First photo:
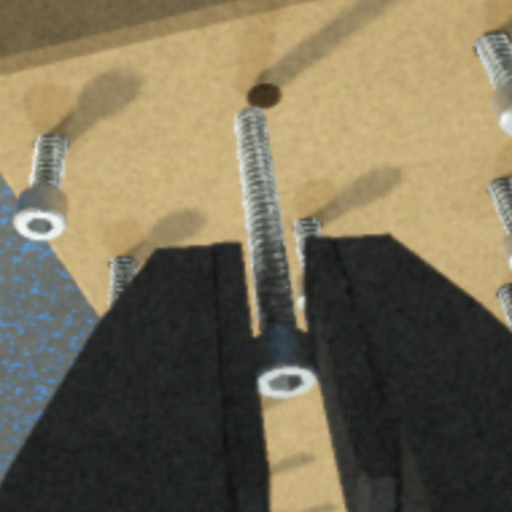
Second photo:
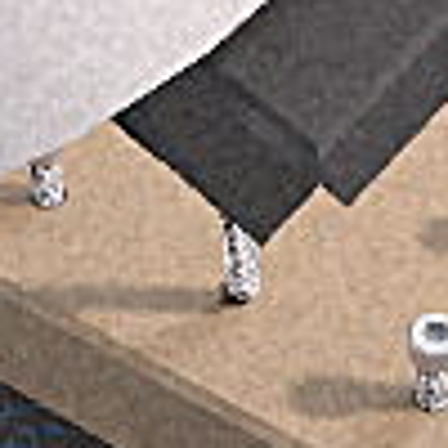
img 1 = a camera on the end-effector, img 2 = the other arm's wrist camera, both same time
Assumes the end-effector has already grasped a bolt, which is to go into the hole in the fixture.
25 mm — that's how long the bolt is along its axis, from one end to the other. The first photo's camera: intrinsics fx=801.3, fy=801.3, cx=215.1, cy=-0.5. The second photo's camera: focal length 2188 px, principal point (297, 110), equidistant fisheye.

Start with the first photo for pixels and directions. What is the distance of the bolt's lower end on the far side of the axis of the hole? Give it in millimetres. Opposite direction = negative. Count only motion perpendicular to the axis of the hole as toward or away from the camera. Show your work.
The first photo: tip at (250, 116), hole at (264, 96)
The second photo: tip at (243, 286), hole at (232, 292)
Let g be the gap along the axis, d the offset away from the first photo's camera, and s the offset to the right in the first photo
s ≈ -1.6 mm
In the first photo it looks 1.6 mm out along the axis: 0.72 g + 0.7 d + 0.01 s = 1.6
In the second photo it looks 1.1 mm across the axis (right is positive): 0.73 d - 0.68 s = 1.1
Solving: g = 2.2 mm, d = 0.0 mm
=> 0.0
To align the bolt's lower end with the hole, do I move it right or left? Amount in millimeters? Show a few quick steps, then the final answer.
Tip at (250, 116), hole at (264, 96)
Gap along the axis ≈ 2.3 mm
Pushed straight in, it lands at (248, 98)
Its miss has a component of 16.4 px left
Scale that way ≈ 10.46 px/mm
Offset = 16.4 / 10.46 = 1.6 mm
=> right, 1.6 mm
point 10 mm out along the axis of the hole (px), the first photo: (276, 179)
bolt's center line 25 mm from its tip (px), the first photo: (285, 379)
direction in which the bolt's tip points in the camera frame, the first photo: [-0.06, -0.61, 0.79]
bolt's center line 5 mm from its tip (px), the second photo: (240, 251)
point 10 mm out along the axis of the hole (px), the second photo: (226, 223)
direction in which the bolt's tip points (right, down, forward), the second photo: [0.04, 0.68, 0.73]
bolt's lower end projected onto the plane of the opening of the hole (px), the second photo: (245, 301)
